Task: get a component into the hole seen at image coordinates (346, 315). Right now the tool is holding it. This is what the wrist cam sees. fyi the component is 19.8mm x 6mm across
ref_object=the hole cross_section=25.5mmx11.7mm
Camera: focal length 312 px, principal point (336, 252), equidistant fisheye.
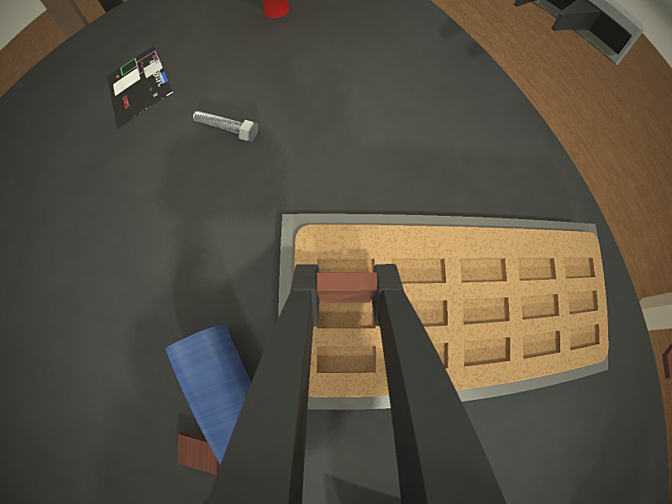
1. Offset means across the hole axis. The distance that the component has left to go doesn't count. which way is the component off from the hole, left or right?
left

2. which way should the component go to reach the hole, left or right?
right

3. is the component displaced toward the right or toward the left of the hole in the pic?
toward the left

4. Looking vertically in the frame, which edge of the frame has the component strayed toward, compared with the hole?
The top edge

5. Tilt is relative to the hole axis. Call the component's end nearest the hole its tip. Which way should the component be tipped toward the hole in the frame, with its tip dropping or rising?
rising
